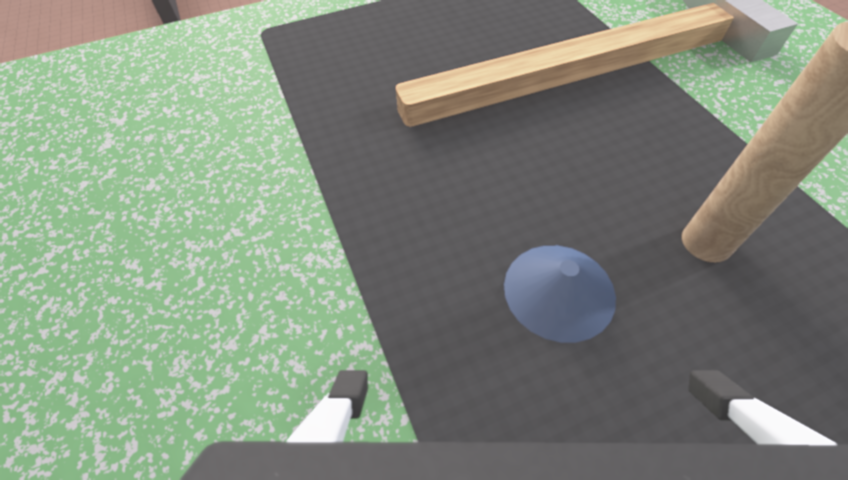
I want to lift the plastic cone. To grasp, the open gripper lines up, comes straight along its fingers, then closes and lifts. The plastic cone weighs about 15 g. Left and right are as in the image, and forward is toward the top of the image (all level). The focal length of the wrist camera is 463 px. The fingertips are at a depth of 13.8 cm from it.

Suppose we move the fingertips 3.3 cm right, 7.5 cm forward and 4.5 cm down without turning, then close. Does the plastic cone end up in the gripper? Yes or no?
No

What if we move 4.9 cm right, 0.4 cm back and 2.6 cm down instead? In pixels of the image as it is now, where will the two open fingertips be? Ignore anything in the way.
(521, 415) and (806, 416)

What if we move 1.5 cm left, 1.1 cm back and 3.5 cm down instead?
(335, 444) and (610, 446)
